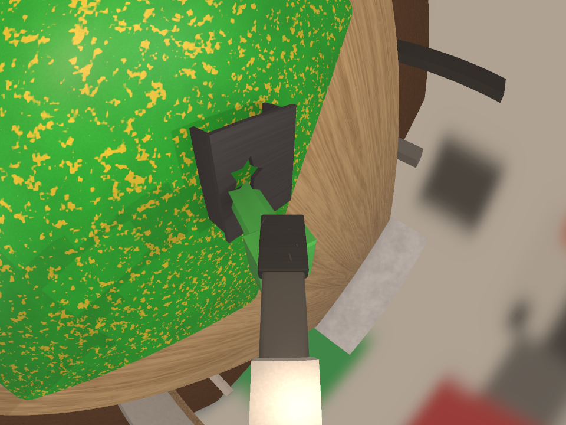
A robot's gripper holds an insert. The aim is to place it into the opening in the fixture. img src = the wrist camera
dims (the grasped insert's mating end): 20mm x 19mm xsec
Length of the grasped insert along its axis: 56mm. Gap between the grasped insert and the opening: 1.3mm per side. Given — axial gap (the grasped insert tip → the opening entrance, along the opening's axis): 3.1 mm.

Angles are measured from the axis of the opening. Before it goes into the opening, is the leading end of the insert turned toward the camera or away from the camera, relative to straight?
away

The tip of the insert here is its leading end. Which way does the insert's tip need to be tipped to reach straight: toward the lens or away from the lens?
Toward the lens, by 12°.

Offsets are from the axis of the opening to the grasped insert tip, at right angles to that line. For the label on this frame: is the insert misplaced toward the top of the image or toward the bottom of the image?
Bottom

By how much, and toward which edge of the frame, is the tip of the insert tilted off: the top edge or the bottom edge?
16° toward the top edge

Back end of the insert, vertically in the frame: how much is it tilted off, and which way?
16°, down

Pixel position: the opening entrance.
[246, 176]

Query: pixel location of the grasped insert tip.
[243, 195]

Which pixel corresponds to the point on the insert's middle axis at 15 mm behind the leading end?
[252, 211]

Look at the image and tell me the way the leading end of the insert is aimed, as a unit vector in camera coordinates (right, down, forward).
[-0.44, -0.63, 0.64]

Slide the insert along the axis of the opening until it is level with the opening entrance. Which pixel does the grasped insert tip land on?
[240, 193]

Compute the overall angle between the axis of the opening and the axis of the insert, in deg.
20°
